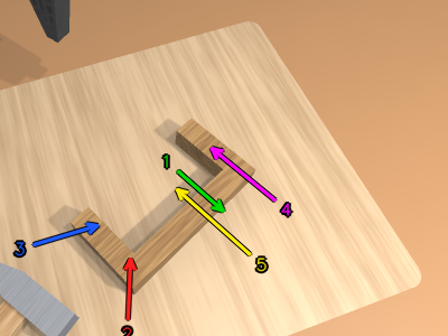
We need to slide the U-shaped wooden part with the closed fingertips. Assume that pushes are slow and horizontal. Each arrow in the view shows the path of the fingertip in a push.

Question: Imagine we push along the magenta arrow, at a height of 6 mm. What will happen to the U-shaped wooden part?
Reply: It slides, and turns counterclockwise by about 25° (seen from above).
